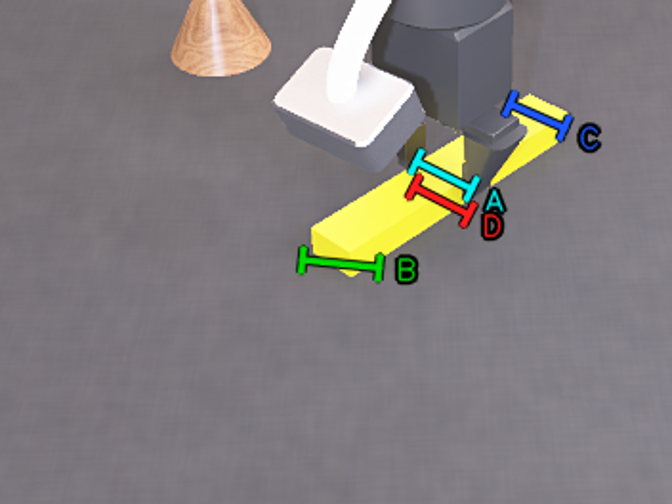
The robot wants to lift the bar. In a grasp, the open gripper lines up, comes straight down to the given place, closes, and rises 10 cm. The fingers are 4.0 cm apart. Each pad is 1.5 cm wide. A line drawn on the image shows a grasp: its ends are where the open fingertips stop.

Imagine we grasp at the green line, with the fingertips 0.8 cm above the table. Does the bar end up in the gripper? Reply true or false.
false
